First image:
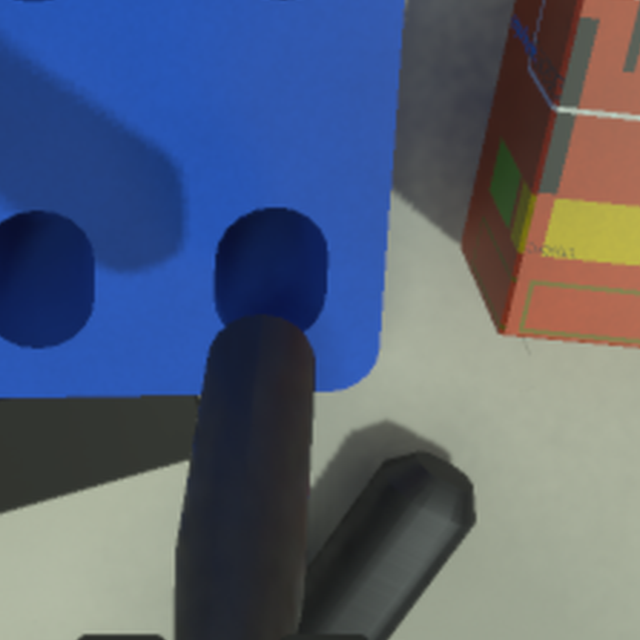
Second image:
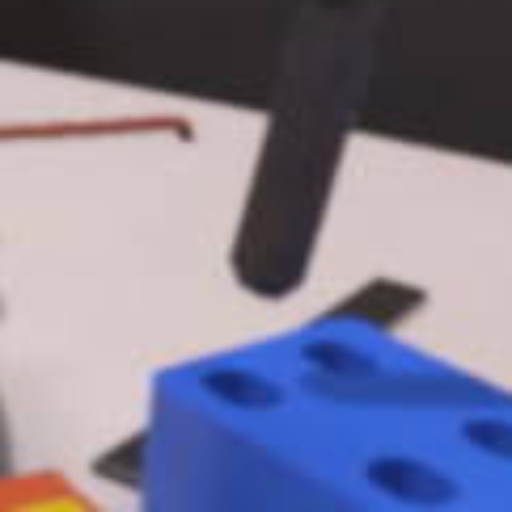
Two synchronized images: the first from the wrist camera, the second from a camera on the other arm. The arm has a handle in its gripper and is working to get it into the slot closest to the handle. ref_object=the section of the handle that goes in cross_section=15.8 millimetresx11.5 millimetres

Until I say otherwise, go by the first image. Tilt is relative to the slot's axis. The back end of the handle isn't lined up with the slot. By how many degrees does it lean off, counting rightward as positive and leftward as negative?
-8°

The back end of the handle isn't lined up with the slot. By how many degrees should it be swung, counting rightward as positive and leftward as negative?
+8°

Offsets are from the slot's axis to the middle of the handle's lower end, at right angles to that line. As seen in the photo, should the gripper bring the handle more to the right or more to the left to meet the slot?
It should bring it more to the right.

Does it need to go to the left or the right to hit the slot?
right

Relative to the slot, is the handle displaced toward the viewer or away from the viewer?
Away from the viewer

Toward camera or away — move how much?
0.9 mm toward the camera.

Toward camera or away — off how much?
0.9 mm away from the camera.

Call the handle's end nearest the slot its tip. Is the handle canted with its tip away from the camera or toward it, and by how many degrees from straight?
Tip away from the camera, 6°

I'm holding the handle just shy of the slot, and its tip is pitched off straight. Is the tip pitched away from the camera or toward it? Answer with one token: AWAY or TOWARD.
AWAY
